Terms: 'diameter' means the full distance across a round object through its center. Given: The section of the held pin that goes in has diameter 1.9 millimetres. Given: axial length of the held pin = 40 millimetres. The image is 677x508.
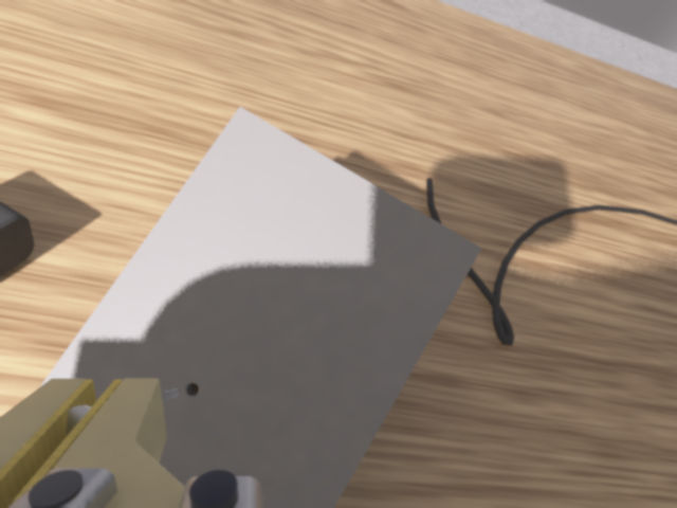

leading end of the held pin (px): (179, 391)
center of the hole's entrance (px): (192, 389)
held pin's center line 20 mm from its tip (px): (141, 403)
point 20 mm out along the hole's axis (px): (159, 400)
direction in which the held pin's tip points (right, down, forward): [0.00, 0.19, 0.98]
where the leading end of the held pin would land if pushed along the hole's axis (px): (192, 387)
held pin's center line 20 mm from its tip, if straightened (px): (141, 403)
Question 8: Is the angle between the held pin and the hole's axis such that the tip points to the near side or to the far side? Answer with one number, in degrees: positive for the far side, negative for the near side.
0
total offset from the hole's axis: 0.5 mm
